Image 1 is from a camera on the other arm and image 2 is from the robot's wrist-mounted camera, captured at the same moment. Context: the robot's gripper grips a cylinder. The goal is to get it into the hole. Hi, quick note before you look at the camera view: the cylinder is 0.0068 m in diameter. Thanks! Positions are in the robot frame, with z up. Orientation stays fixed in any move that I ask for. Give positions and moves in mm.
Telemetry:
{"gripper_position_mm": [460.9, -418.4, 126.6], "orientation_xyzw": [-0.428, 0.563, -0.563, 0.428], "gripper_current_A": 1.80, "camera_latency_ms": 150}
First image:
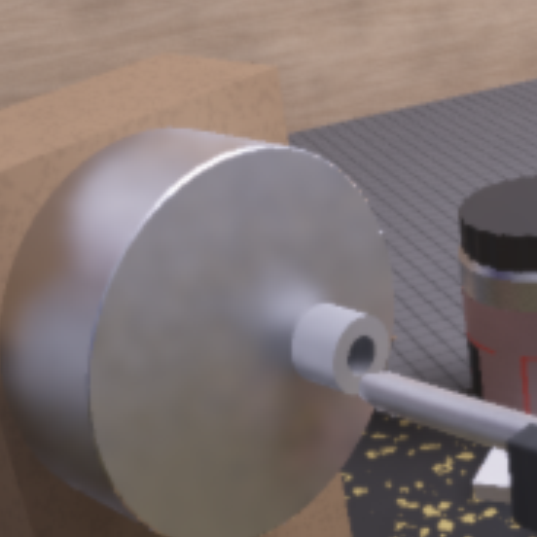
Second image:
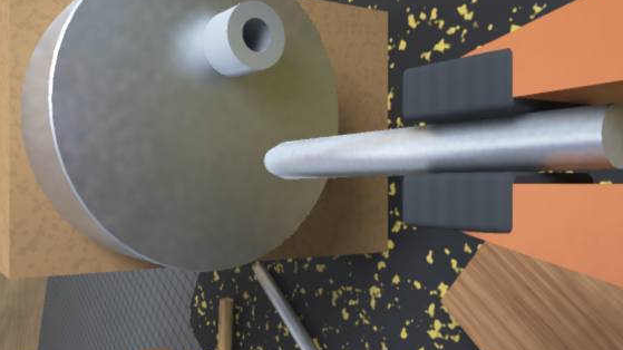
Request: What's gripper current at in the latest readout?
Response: 1.80 A
